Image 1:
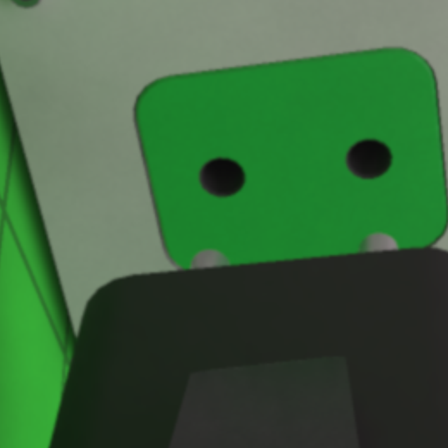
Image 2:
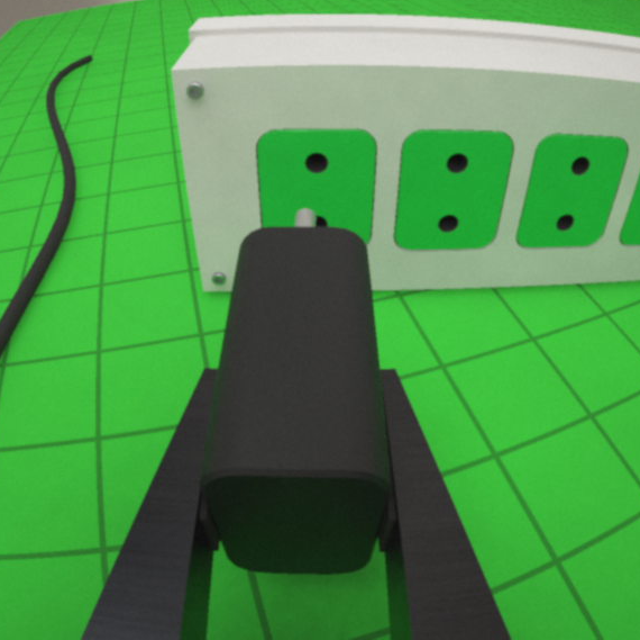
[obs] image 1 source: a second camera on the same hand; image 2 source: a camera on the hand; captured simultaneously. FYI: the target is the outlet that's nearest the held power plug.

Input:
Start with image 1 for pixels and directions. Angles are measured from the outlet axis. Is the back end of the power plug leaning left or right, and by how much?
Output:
Left, 2°
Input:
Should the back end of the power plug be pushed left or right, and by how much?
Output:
Right, 2°
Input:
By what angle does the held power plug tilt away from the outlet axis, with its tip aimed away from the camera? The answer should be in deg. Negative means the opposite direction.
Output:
1
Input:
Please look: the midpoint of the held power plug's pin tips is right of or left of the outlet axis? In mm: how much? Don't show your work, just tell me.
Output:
left, 0.3 mm
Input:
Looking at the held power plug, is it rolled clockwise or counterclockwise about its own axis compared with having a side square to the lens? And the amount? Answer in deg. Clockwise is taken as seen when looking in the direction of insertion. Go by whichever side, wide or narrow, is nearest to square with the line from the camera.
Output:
counterclockwise, 9°
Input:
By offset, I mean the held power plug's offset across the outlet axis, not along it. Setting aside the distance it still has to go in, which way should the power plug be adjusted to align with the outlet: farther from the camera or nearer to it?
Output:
Farther
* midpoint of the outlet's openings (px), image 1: (295, 168)
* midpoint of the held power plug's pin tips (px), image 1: (294, 255)
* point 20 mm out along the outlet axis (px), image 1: (296, 255)
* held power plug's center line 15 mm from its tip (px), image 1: (290, 335)
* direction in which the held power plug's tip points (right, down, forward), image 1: [0.01, -0.52, 0.85]
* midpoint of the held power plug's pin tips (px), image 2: (305, 250)
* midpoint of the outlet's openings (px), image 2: (316, 195)
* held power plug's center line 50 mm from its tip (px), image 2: (299, 444)
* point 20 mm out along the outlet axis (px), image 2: (317, 239)
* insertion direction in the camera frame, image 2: [0.00, -0.57, 0.83]
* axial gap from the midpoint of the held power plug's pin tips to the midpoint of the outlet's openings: 24.1 mm
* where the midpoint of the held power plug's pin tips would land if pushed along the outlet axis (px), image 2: (306, 195)
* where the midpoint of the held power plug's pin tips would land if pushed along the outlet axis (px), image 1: (292, 149)
